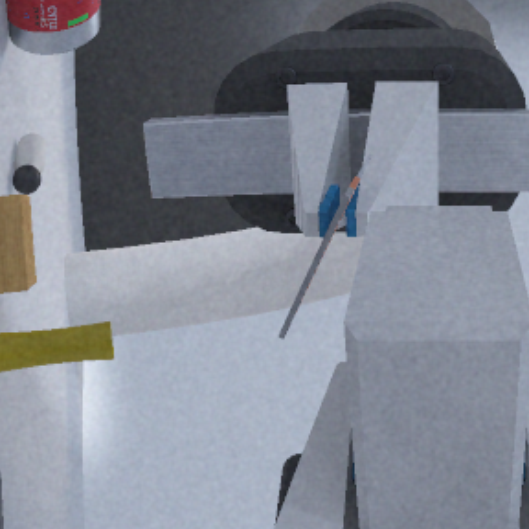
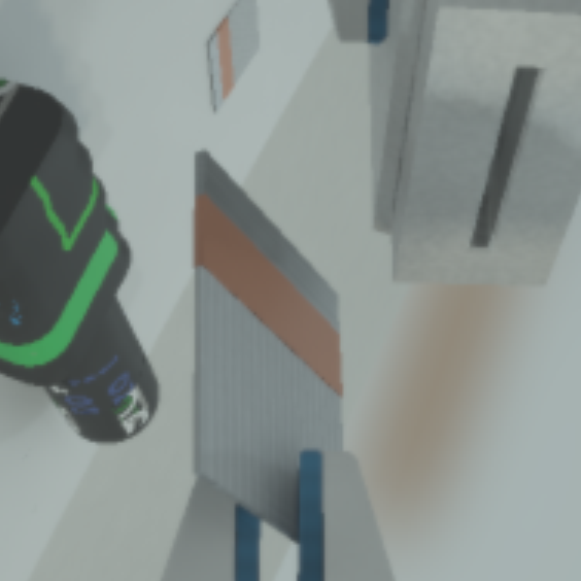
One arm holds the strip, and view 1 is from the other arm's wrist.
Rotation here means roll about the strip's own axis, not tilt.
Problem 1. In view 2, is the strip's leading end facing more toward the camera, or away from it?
Away
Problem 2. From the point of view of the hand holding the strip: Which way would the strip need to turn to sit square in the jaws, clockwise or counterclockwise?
Clockwise
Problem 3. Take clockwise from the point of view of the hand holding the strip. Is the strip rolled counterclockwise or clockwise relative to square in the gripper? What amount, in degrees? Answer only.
27° counterclockwise
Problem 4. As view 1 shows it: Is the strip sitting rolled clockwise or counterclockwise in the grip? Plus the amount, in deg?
27° clockwise
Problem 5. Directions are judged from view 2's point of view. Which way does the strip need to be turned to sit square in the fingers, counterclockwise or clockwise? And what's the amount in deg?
27° clockwise
